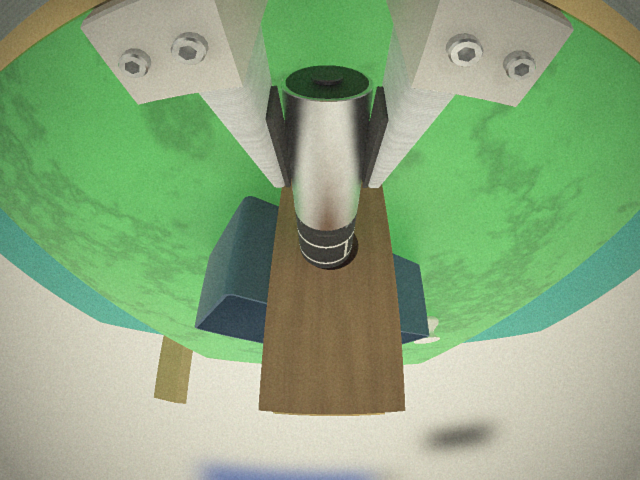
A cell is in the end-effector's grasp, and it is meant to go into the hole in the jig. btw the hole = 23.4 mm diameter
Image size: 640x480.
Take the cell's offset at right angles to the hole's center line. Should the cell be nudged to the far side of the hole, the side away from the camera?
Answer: Yes
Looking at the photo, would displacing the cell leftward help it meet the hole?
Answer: No
